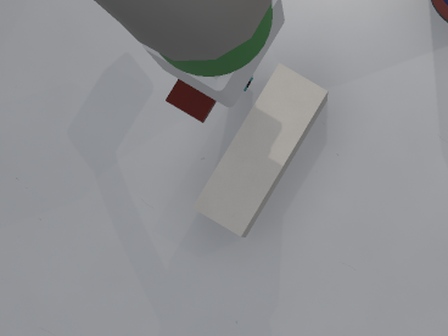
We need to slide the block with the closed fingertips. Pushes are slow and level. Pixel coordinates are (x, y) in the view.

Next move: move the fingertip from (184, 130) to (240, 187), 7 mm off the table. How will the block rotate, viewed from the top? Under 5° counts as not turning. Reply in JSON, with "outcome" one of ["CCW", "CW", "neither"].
{"outcome": "CCW"}
